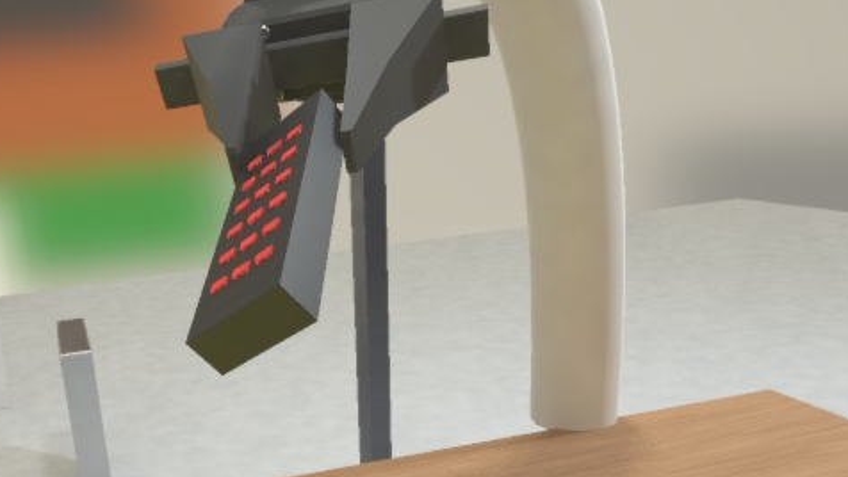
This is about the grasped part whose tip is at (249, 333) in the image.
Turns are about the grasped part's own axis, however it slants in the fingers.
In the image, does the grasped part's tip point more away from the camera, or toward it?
toward
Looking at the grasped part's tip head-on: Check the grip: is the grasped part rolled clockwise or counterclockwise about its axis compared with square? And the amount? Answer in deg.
counterclockwise, 29.4°
